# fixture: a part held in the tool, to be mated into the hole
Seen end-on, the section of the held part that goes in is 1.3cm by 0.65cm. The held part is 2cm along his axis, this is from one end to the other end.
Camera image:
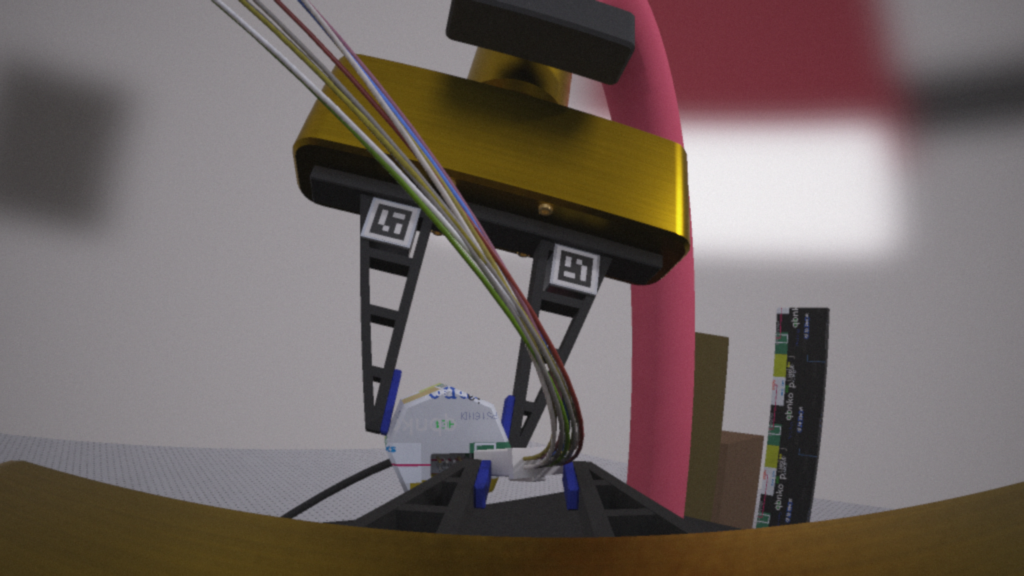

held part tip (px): x=495, y=461
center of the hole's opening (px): x=455, y=465
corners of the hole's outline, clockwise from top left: x=430, y=453, x=479, y=452, x=479, y=477, x=430, y=478
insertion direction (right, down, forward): [-0.25, 0.12, 0.96]
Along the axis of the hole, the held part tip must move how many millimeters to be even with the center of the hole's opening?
Unclear from nearly end-on: probably 0 to 9 mm. A side view would settle it.
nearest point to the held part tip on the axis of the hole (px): x=458, y=470
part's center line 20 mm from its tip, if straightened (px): x=513, y=475
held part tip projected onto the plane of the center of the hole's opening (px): x=490, y=457
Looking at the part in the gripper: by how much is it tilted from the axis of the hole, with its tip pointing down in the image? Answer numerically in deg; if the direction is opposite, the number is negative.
8.0
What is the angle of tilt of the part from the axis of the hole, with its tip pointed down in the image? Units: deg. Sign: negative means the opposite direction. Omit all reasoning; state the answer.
8.0
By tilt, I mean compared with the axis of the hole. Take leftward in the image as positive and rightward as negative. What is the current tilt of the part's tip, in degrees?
18.3°
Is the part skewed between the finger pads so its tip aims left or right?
left
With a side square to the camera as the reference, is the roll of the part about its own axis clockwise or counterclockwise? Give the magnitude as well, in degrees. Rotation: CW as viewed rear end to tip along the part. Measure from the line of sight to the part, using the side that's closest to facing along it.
counterclockwise, 4.4 degrees
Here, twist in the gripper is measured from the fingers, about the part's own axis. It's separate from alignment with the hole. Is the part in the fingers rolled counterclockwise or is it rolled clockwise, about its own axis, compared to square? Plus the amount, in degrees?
counterclockwise, 5.2 degrees
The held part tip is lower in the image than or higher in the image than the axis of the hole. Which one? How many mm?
higher, 2.1 mm
